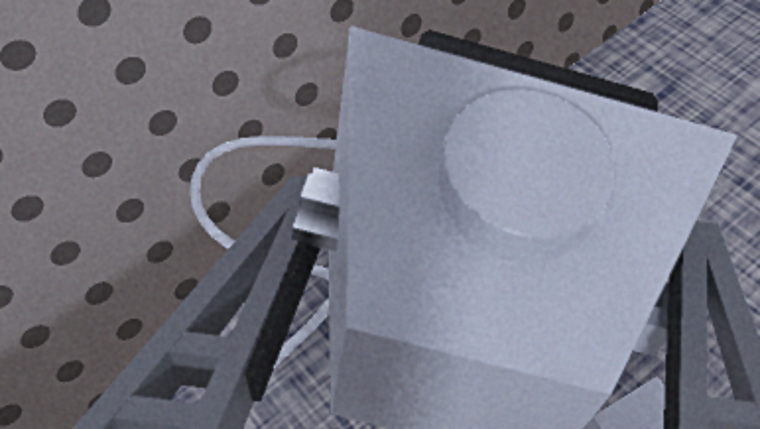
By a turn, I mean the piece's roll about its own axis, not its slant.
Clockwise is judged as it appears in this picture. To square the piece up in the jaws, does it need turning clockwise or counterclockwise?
Counterclockwise

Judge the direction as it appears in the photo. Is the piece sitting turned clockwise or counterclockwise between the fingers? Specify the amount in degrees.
13° clockwise

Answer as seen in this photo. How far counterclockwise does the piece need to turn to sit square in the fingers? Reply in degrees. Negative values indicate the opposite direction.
13

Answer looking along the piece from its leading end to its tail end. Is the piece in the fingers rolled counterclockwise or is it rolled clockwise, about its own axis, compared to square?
Counterclockwise
